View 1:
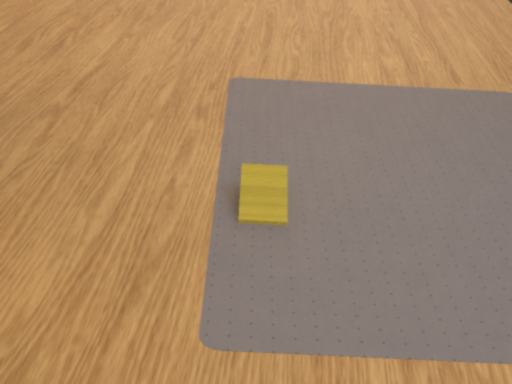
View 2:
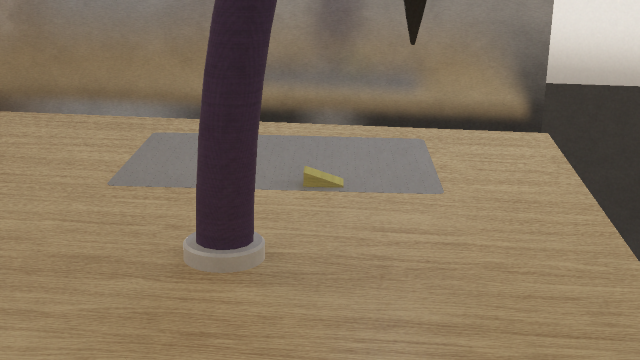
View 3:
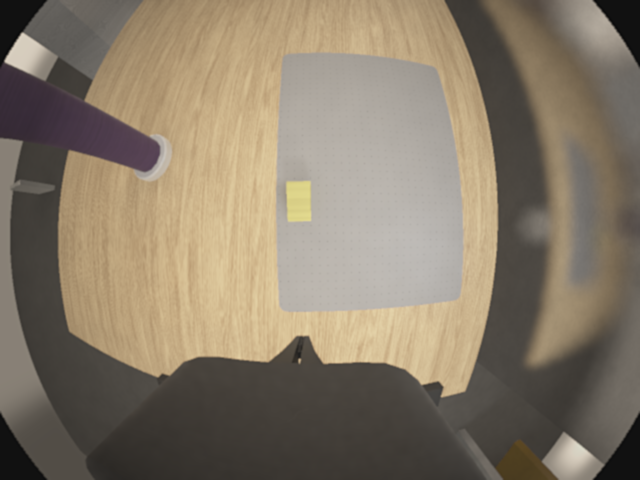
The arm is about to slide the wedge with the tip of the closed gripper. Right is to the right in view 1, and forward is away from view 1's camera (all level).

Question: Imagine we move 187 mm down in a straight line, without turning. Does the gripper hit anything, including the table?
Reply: No
